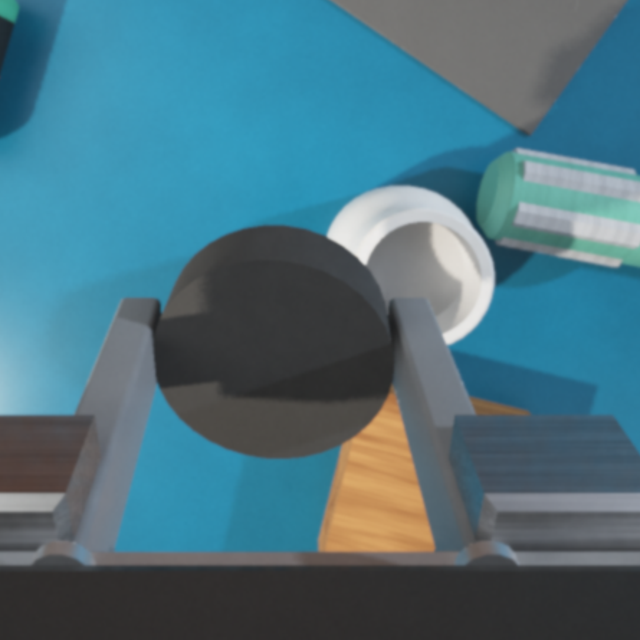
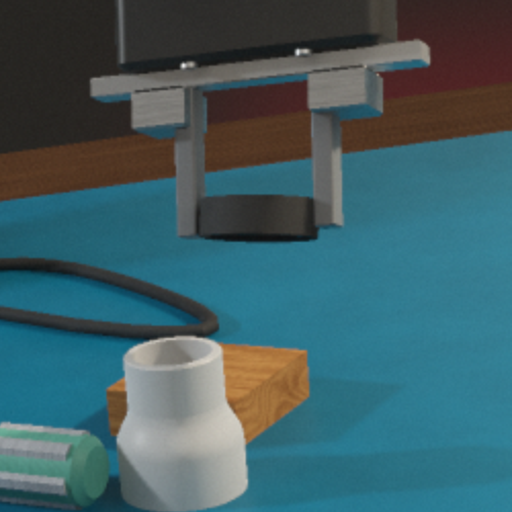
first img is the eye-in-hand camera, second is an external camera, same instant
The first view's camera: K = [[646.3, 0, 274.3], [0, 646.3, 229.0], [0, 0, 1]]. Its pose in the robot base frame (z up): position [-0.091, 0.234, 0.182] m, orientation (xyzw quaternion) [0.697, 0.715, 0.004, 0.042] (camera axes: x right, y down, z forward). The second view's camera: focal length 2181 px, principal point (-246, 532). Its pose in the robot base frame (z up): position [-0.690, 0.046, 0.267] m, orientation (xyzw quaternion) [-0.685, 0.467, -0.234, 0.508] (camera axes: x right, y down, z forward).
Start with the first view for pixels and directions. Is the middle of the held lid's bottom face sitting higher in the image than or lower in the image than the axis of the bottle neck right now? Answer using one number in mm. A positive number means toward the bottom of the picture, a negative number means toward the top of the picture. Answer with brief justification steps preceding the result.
Leading end at (277, 323), bottle neck at (422, 279)
Gap along the axis ≈ 35.3 mm
Pushed straight on, it lands at (285, 288)
Its miss has a component of 9.8 px toward the bottom of the picture
Scale that way ≈ 4.68 px/mm
Offset = 9.8 / 4.68 = 2.1 mm
=> 2.1
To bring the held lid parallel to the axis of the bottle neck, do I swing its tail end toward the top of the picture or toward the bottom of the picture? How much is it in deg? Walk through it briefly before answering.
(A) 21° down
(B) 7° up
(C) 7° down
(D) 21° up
Leading end at (277, 323)
10 mm back along its center line: (272, 361)
If it were straight, that would be at (273, 337)
The difference has a component of 24.7 px toward the bottom of the picture
At about 6.82 px/mm, that's 24.7 / 6.82 = 3.6 mm
Its tail end leans asin(3.6 / 10) = 21° that way, so its leading end points toward the top of the picture
=> D
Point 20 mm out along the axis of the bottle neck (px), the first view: (441, 295)
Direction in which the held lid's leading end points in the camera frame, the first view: [0.07, -0.42, 0.90]
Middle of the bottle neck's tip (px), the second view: (172, 352)
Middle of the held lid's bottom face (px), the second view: (258, 238)
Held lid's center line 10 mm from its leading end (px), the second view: (260, 204)
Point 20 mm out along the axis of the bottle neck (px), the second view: (166, 290)
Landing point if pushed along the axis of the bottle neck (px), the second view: (266, 350)
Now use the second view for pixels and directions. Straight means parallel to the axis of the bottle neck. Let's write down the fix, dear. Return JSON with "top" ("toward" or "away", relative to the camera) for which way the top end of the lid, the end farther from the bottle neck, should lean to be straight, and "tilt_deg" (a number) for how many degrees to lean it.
{"top": "toward", "tilt_deg": 20}
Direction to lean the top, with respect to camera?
Toward the camera.
